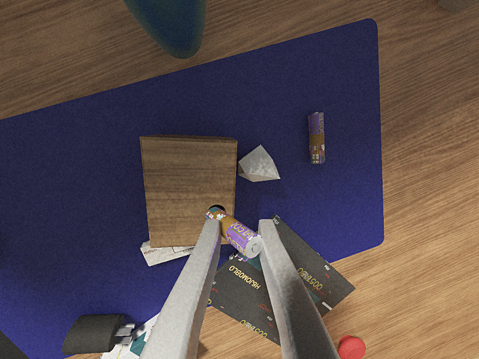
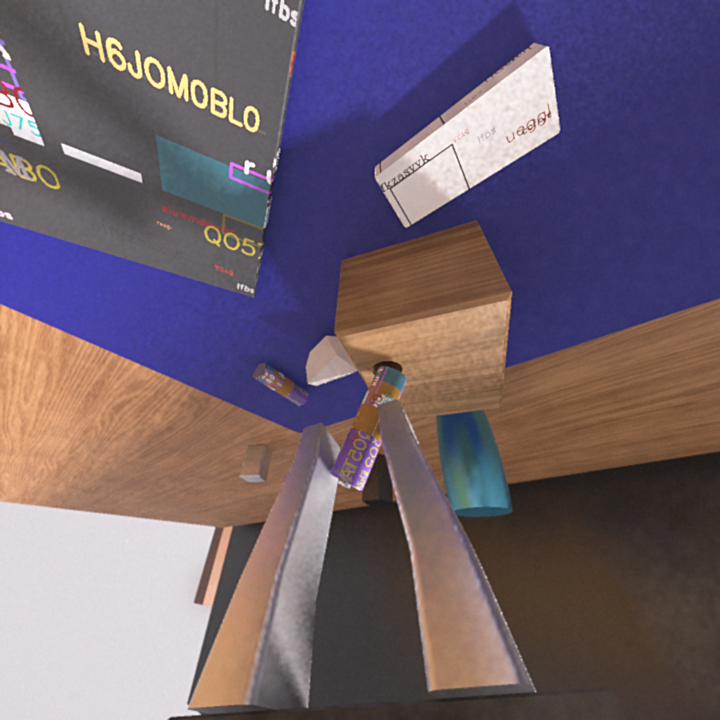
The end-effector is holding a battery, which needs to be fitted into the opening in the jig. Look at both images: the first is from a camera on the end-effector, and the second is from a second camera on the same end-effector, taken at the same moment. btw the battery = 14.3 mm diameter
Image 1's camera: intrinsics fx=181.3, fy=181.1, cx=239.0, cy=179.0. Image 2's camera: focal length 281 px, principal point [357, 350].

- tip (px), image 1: [213, 215]
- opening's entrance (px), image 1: [216, 213]
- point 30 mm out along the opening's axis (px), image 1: [218, 234]
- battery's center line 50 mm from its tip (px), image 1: [254, 247]
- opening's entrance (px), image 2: [386, 370]
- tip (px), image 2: [392, 373]
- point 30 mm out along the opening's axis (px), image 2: [389, 430]
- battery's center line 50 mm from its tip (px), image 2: [345, 482]
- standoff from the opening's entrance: 3 mm
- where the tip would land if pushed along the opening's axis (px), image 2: [392, 368]
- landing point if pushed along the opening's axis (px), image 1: [213, 213]

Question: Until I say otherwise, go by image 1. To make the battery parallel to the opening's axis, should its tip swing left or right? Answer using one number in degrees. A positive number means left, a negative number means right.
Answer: -26

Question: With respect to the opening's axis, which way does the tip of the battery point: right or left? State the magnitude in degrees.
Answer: left, 26°

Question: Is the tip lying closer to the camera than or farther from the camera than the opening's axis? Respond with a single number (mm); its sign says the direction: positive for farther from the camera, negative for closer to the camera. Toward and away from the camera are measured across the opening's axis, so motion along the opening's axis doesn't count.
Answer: 0

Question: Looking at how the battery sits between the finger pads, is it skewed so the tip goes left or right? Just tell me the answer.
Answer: left

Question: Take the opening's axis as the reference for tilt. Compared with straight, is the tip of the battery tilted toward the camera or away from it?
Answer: The tip is tilted 2° away from the camera.

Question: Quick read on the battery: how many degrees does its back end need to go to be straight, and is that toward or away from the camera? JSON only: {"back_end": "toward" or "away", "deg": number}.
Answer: {"back_end": "away", "deg": 2}

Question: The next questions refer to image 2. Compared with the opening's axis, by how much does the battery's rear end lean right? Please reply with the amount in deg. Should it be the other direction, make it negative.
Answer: -25

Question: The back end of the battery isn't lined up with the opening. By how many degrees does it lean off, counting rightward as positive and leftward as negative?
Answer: -25°
